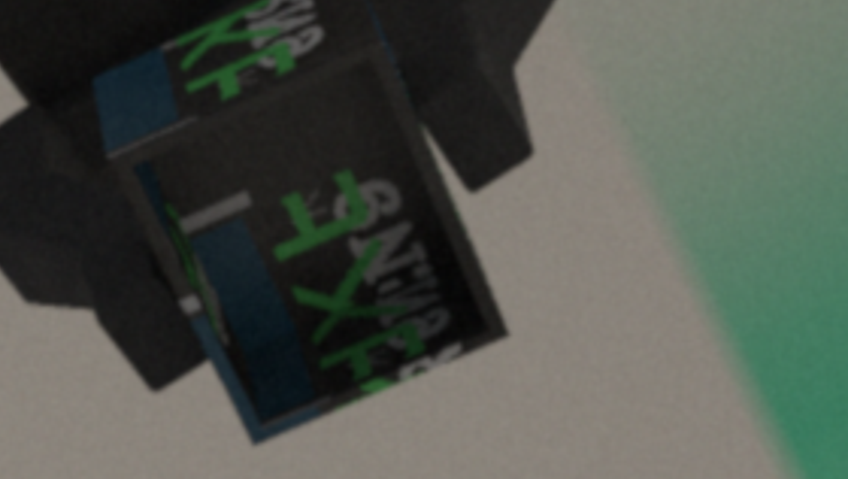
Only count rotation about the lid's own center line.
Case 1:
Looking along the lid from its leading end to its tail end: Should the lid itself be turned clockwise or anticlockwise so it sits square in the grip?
anticlockwise

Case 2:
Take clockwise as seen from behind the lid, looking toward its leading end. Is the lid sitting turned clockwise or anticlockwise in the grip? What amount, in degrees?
10° anticlockwise

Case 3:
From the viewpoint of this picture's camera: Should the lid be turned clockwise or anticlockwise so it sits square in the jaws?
anticlockwise

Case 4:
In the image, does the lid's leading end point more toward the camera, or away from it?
toward
